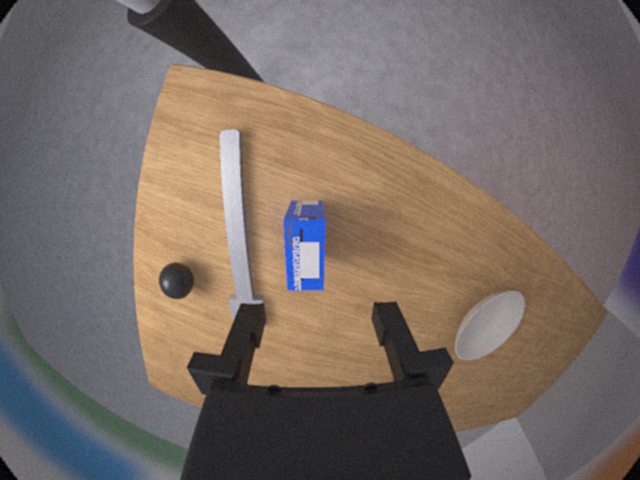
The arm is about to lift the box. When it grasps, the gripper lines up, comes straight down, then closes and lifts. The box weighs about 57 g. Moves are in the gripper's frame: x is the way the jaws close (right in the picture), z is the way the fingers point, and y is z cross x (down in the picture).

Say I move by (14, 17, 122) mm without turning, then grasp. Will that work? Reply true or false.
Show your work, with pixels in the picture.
Open fingertips: (300, 250) and (358, 250)
Their height above the table: 56 mm
Way in: a finger hits the box at (297, 255).
Answer: false

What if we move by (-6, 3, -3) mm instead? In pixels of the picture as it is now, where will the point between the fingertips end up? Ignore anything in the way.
(308, 318)

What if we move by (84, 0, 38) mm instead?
(427, 274)
